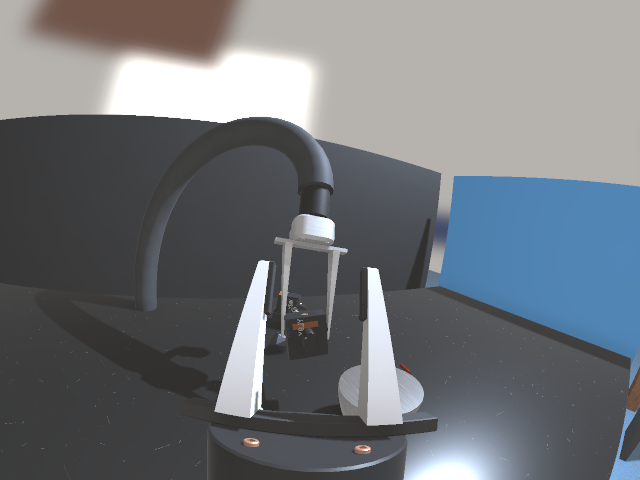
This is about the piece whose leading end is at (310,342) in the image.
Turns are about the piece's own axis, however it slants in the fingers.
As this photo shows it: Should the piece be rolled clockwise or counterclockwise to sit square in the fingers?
Clockwise

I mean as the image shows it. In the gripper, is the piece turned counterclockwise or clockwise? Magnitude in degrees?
Counterclockwise, 14°

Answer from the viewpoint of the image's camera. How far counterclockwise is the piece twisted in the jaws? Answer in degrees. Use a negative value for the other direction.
14
